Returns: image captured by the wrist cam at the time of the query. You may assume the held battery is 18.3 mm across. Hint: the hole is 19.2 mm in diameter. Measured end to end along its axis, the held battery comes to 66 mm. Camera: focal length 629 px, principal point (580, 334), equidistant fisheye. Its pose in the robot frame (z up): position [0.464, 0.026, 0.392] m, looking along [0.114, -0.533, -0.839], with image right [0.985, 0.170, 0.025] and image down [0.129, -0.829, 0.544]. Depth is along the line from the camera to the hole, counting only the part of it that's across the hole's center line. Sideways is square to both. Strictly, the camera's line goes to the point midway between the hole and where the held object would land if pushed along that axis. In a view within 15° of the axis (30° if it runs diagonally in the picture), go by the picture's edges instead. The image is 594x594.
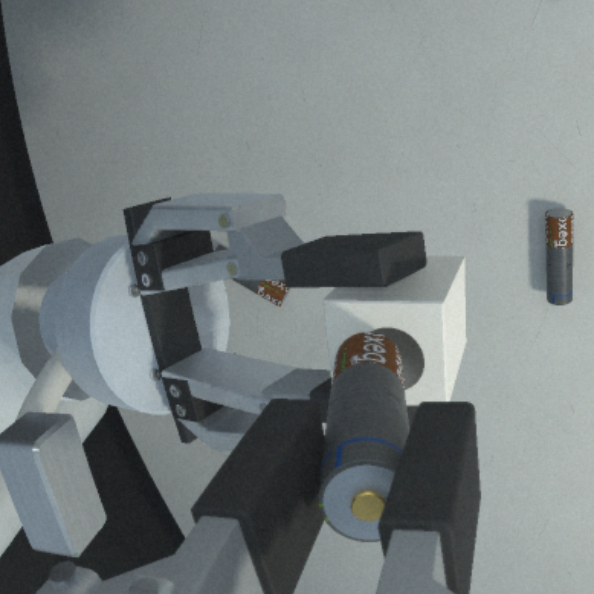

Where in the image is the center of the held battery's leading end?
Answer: (368, 363)
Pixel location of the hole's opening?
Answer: (390, 360)
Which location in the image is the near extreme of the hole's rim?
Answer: (406, 332)
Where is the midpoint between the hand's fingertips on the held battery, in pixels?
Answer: (374, 451)
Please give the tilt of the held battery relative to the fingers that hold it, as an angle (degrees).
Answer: 14 degrees
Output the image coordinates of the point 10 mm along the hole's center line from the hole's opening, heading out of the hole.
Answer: (382, 376)
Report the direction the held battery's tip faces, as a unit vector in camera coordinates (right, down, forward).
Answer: [-0.30, -0.34, 0.89]
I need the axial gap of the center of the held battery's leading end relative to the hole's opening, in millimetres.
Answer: 2.1 mm
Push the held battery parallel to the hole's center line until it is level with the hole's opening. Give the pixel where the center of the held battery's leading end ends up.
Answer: (370, 360)
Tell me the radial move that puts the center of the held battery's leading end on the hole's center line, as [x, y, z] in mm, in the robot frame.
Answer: [5.7, 0.7, -0.1]
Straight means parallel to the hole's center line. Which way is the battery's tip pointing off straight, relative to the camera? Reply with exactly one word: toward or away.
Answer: away
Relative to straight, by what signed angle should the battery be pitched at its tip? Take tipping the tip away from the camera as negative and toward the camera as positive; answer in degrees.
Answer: +8°
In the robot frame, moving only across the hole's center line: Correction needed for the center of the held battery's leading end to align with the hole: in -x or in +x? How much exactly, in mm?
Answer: +x, 5.7 mm
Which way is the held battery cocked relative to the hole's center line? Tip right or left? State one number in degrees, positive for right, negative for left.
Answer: -11
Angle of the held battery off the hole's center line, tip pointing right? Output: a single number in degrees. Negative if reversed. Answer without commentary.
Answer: -11
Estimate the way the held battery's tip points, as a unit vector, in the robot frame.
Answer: [-0.24, -0.24, -0.94]
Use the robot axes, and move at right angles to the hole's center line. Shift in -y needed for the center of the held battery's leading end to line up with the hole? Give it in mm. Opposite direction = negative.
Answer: -0.7
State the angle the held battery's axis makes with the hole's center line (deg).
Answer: 14 degrees
